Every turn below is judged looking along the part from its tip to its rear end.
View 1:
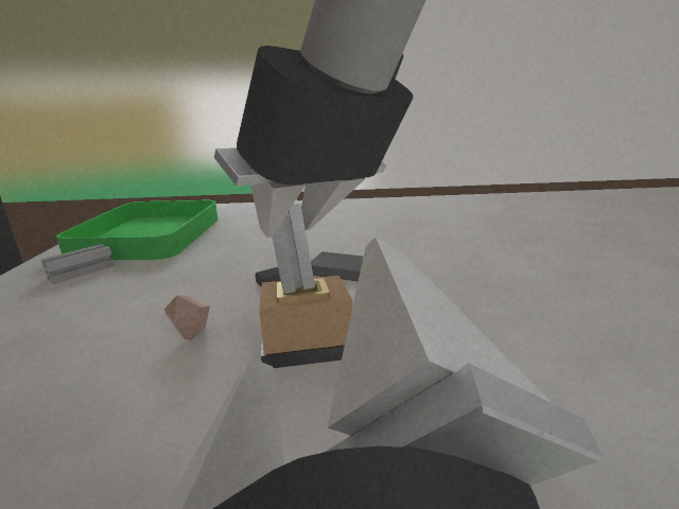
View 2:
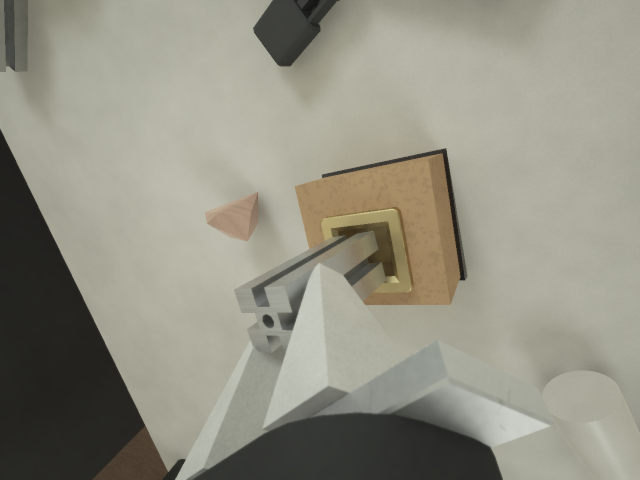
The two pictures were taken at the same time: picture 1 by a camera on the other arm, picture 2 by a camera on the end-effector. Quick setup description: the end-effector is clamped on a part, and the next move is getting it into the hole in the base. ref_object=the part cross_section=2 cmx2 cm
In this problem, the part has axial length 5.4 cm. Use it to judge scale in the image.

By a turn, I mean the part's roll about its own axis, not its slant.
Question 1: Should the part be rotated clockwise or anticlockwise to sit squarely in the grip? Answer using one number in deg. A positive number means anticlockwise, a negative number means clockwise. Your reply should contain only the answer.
-30.6

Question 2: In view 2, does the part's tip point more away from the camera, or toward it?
away
